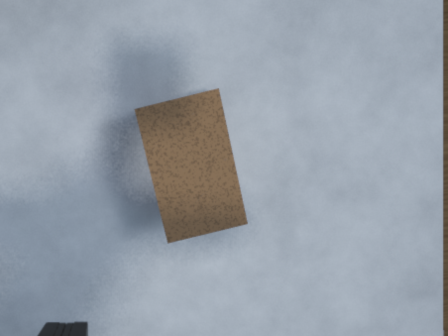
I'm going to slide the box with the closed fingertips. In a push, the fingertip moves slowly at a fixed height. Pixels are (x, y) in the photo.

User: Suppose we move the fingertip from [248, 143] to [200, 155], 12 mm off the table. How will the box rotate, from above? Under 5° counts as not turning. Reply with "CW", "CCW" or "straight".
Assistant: straight
